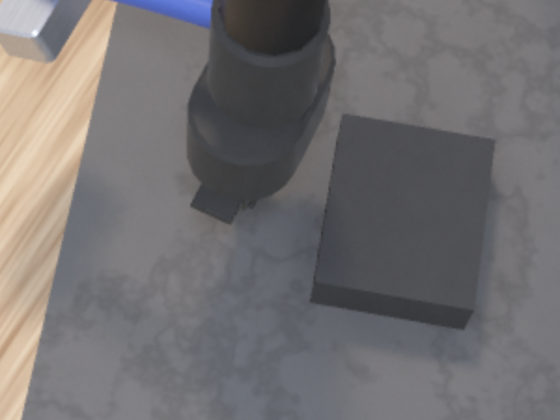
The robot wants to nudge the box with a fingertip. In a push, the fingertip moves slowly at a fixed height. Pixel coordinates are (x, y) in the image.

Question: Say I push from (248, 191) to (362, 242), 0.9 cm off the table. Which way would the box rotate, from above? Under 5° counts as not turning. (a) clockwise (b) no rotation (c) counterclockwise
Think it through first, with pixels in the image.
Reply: In the image, it goes mostly right.
The center of mass is at (402, 220). Projected to the push's height, it's at (400, 226).
The push's line passes below the center of mass.
Pushing right, below the center of mass, turns it counterclockwise.
Answer: c
